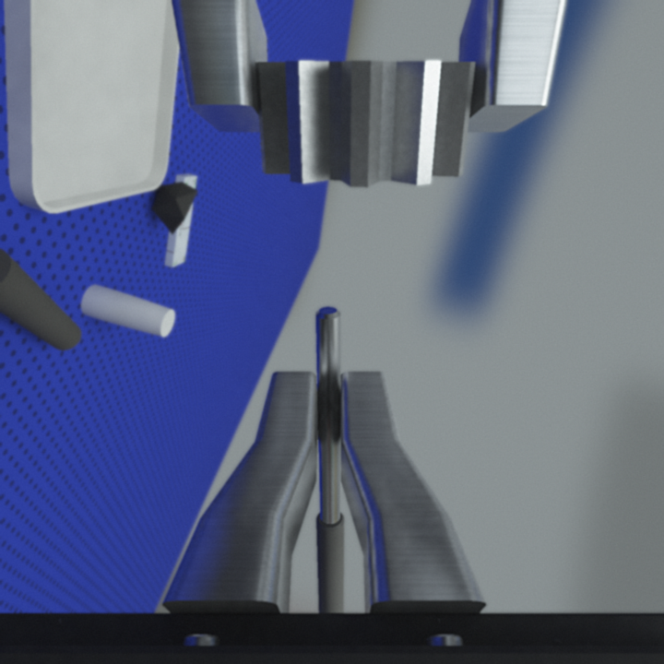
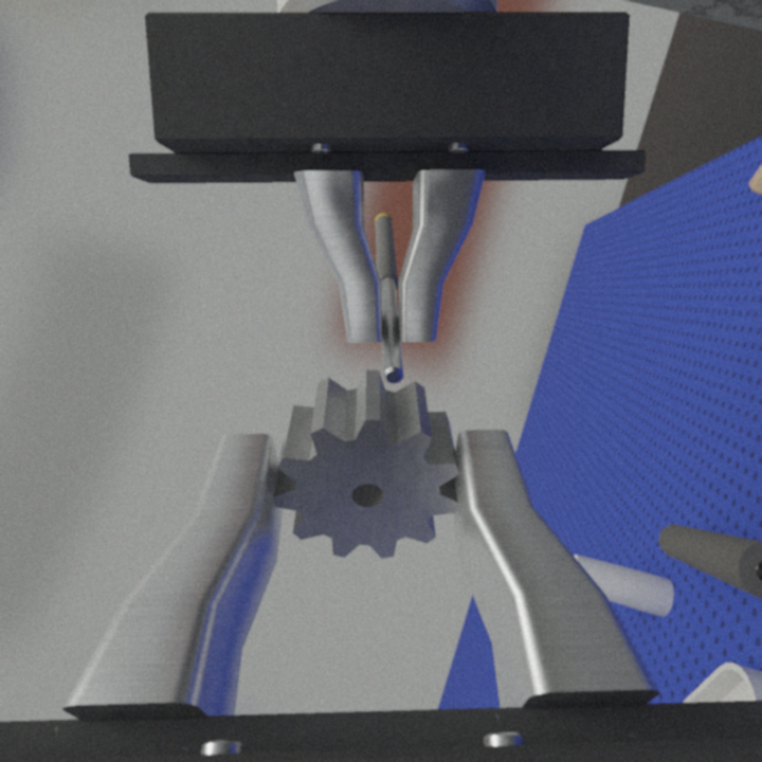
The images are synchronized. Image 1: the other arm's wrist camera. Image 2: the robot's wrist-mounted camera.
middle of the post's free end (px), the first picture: (328, 310)
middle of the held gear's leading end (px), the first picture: (362, 166)
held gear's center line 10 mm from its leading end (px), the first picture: (363, 103)
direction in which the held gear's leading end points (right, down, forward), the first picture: [0.00, 0.89, 0.45]
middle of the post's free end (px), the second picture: (393, 377)
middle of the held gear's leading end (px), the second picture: (368, 440)
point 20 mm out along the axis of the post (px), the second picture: (396, 425)
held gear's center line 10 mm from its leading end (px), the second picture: (367, 473)
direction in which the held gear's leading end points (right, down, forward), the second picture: [-0.03, -0.52, 0.85]
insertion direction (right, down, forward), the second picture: [-0.03, -0.53, 0.85]
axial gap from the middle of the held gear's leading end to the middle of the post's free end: 29 mm
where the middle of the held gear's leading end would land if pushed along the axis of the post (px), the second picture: (368, 368)
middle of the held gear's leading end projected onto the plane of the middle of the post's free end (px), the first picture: (359, 316)
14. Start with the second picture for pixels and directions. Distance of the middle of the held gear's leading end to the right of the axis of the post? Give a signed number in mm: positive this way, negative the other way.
-6
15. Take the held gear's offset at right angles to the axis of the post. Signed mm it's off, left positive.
6 mm
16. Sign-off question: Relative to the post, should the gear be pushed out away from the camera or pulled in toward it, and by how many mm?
Out away from the camera, 3 mm
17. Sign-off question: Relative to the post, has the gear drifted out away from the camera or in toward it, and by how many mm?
In toward the camera, 3 mm
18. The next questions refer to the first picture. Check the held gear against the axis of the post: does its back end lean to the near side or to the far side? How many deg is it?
0°
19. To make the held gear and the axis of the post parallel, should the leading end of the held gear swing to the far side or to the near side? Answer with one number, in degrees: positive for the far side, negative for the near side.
0
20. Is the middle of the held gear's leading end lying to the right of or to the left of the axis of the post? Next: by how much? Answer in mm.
6 mm right
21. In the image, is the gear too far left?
No
